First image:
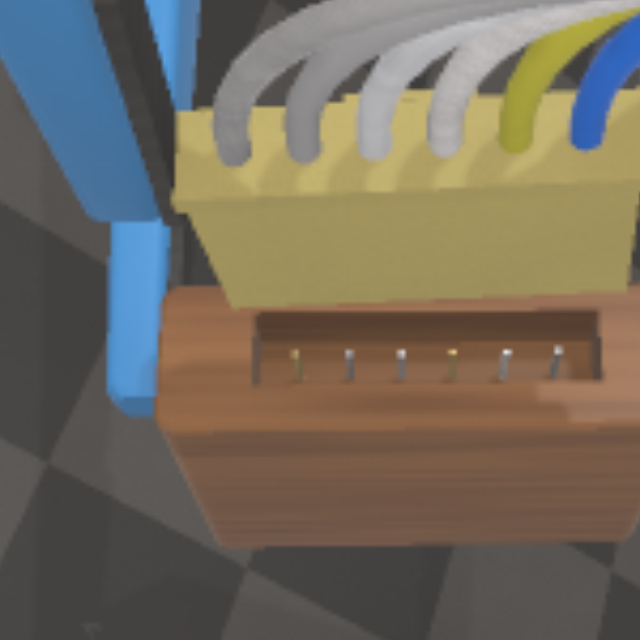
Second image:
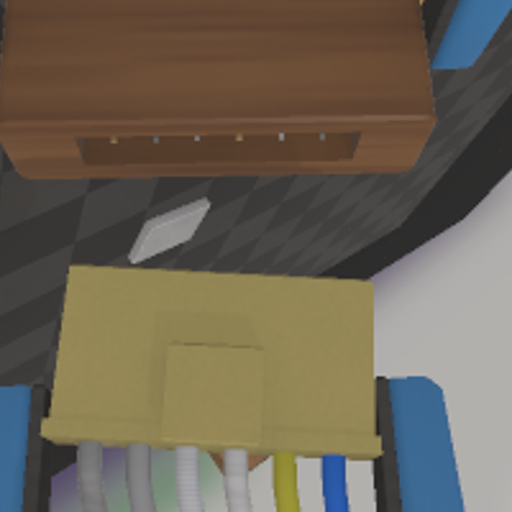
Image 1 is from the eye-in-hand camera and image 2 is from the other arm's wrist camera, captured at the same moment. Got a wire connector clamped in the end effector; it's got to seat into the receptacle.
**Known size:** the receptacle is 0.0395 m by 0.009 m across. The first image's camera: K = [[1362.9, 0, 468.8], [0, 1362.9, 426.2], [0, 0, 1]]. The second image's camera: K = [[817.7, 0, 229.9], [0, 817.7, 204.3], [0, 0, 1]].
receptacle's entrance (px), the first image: (427, 347)
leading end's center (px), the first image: (428, 263)
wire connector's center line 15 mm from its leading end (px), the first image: (416, 184)
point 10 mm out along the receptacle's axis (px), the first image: (427, 308)
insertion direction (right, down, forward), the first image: [-0.03, 0.36, 0.93]
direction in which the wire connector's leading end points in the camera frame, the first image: [0.04, 0.36, 0.93]
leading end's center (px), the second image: (221, 281)
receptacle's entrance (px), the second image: (218, 149)
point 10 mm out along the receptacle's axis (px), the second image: (219, 214)
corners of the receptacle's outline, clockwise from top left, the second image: (74, 137), (361, 132), (352, 160), (84, 165)
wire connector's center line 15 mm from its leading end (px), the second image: (214, 395)
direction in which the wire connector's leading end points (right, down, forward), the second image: [0.05, -0.92, 0.38]
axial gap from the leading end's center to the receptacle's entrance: 19.7 mm
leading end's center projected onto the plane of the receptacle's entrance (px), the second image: (218, 148)
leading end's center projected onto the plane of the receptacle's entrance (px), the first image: (427, 345)

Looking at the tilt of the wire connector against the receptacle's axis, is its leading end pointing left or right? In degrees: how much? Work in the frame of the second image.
4° right

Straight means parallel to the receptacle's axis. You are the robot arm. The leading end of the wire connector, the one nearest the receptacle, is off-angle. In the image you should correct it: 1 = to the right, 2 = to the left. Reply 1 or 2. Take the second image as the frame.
2

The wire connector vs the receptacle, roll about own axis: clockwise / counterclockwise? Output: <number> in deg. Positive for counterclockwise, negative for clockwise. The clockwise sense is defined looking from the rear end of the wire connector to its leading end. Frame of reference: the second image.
0

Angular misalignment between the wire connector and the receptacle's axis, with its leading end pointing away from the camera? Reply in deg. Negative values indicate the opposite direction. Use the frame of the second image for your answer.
0
